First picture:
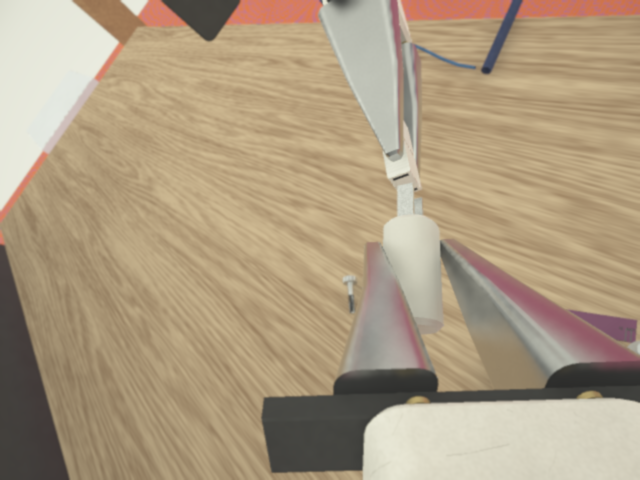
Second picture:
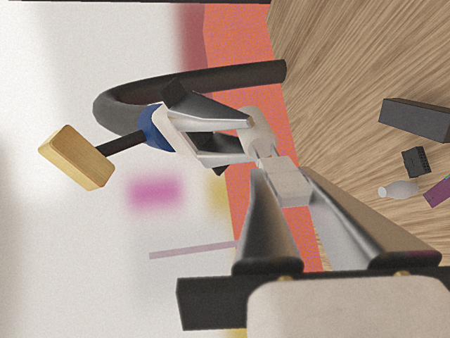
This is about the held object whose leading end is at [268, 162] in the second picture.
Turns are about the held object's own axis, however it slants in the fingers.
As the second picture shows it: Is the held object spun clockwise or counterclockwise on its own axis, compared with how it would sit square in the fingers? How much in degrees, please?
Clockwise, 29 degrees
